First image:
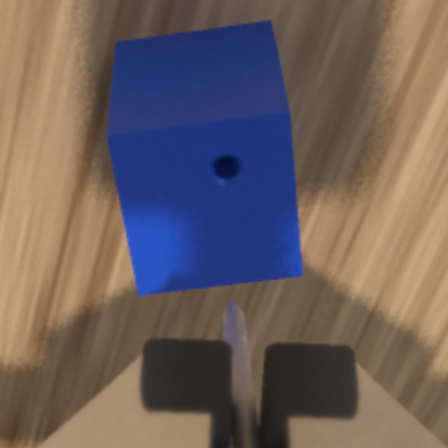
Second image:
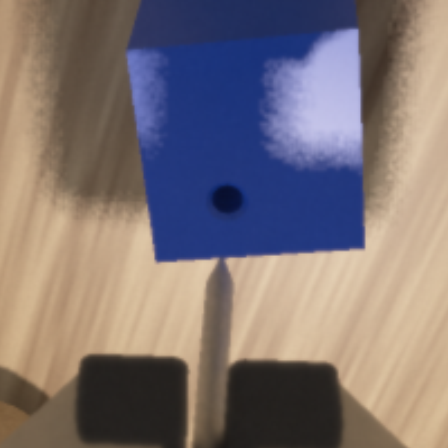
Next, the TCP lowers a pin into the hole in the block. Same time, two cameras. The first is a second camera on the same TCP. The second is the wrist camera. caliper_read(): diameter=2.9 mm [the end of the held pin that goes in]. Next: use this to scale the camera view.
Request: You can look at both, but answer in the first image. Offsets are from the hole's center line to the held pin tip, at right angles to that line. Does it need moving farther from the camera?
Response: No.

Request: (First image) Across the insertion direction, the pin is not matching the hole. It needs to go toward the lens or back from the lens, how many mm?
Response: Toward the lens, 6 mm.

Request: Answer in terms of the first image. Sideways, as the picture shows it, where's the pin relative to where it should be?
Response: Too far left

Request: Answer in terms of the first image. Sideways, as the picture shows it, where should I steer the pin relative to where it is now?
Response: Further right

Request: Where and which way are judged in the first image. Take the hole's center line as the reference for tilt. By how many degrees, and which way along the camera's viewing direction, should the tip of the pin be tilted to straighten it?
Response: 9.8° toward the camera
